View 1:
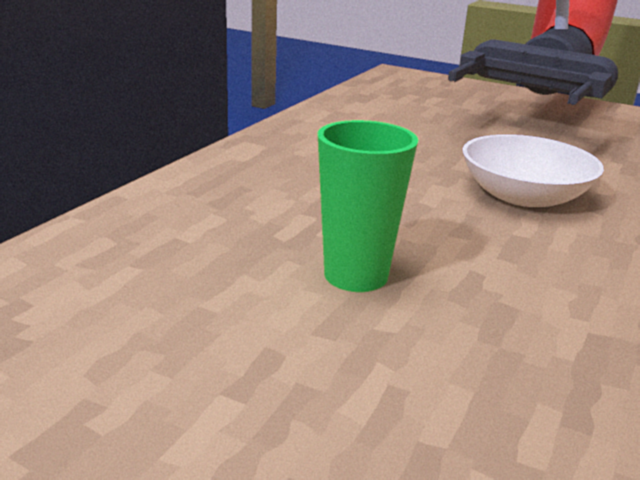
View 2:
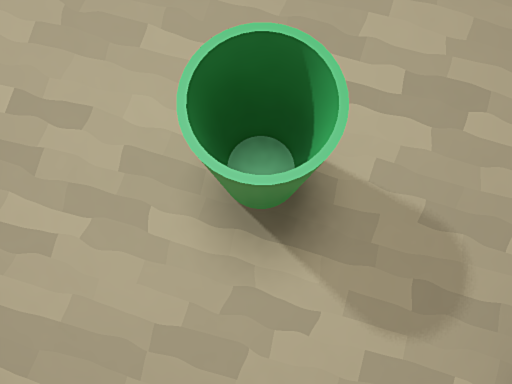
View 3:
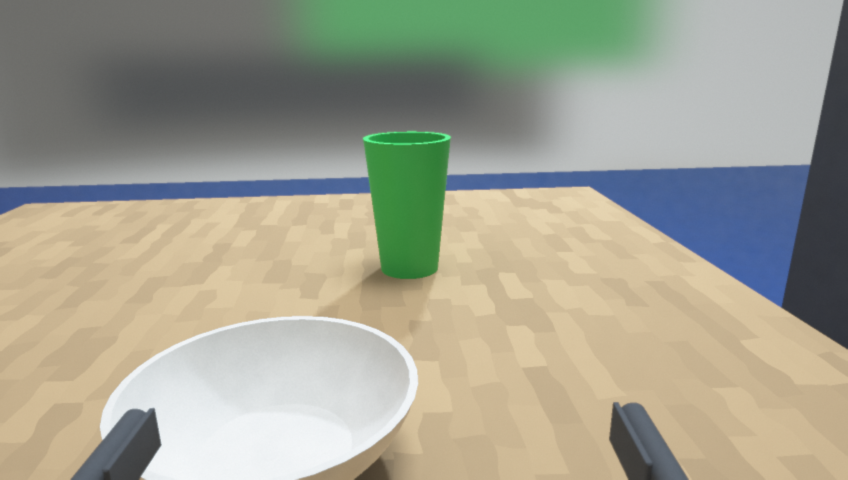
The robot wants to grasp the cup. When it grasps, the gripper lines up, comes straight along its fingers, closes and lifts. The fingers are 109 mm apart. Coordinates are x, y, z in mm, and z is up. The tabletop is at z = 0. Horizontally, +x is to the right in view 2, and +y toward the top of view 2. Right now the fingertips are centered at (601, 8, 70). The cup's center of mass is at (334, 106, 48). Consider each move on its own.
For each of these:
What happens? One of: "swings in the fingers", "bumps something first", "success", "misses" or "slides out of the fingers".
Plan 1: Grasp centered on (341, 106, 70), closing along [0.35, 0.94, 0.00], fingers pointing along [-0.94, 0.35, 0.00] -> success
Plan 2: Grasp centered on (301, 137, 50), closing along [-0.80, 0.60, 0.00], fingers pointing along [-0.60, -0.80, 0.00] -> bumps something first
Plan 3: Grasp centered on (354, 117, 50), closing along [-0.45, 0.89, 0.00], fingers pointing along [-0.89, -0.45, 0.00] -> slides out of the fingers
